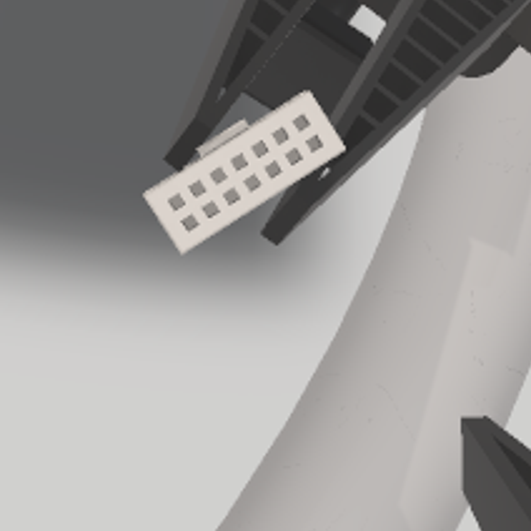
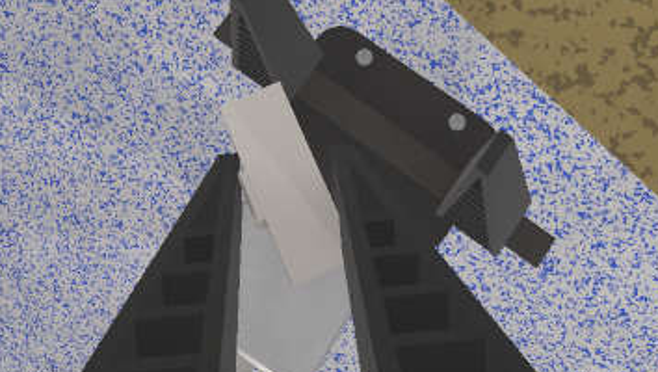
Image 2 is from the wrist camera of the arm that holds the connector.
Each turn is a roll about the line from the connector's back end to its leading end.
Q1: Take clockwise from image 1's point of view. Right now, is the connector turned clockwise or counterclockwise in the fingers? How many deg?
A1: Clockwise, 20 degrees
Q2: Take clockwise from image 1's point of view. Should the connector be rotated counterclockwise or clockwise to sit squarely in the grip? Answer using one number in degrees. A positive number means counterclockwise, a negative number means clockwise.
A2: 20
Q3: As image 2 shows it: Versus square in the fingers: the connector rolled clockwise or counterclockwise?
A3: Counterclockwise
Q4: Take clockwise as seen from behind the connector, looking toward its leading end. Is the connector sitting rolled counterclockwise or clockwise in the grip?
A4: Counterclockwise
